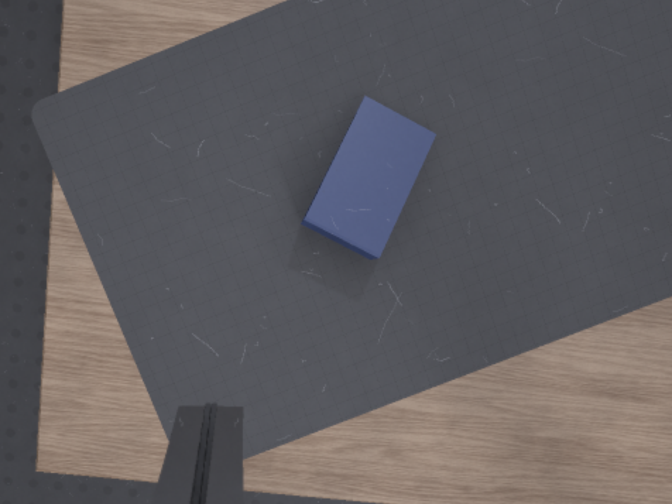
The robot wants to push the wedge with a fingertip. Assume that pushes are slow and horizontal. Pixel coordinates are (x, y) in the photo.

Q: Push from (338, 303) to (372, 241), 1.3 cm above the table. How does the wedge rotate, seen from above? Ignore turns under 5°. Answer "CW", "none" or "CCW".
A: CCW
